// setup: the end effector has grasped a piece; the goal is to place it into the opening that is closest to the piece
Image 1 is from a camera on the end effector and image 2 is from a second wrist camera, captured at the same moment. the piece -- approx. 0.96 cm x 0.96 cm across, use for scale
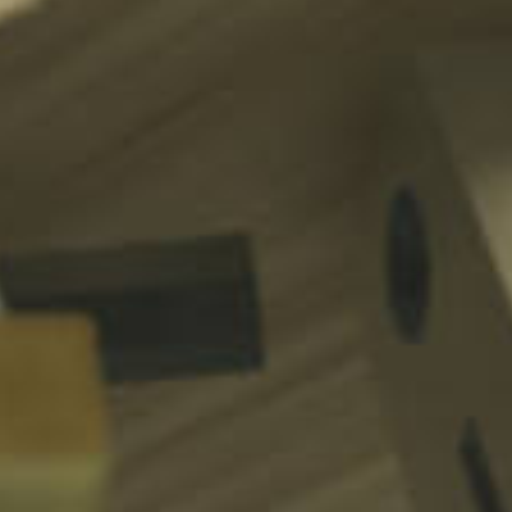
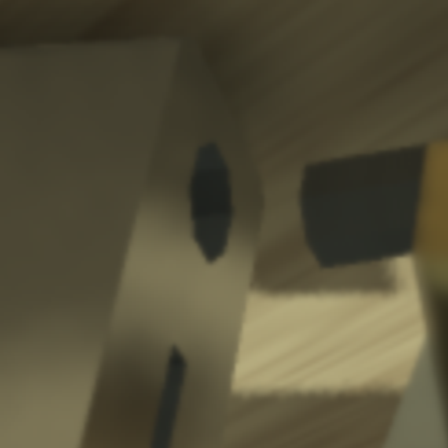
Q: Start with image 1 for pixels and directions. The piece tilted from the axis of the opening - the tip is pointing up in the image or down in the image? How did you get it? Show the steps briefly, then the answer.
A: Tip at (254, 299)
10 mm back along its center line: (109, 314)
If it were straight, that would be at (109, 304)
The difference has a component of 9.6 px down in the image
At about 14.16 px/mm, that's 9.6 / 14.16 = 0.7 mm
Its rear end leans asin(0.7 / 10) = 4° that way, so its tip points up in the image
Answer: Up

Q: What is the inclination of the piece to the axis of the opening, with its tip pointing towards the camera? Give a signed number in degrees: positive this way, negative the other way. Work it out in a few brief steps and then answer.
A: If it were straight, the piece would be seen about 80° from end-on
It's seen about 86° from end-on
Its rear end leans 86 - 80 = 6° farther from the camera, so its tip points closer to the camera
Answer: 6

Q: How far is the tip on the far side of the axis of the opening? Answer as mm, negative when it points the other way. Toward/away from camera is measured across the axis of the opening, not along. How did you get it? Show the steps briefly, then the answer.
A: Image 1: tip at (254, 299), opening at (406, 264)
Image 2: tip at (320, 214), opening at (211, 202)
Let g be the gap along the axis, d the offset away from image 1's camera, and s the offset downward in image 1
s ≈ 2.1 mm
In image 1 it looks 10.1 mm out along the axis: 0.97 g + 0.26 d = 10.1
In image 2 it looks 1.7 mm across the axis (down is positive): -0.99 d + 0.15 s = 1.7
Solving: g = 10.8 mm, d = -1.4 mm
Answer: -1.4

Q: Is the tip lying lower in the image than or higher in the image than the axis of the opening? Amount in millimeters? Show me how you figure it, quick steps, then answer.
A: Tip at (254, 299), opening at (406, 264)
Gap along the axis ≈ 10.8 mm
Pushed straight in, it lands at (413, 293)
Its miss has a component of 29.6 px down in the image
Scale that way ≈ 14.28 px/mm
Offset = 29.6 / 14.28 = 2.1 mm
Answer: Lower, 2.1 mm
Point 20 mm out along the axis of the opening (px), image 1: (118, 275)
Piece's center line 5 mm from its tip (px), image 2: (372, 205)
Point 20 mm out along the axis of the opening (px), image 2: (422, 190)
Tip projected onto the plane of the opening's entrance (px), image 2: (205, 220)
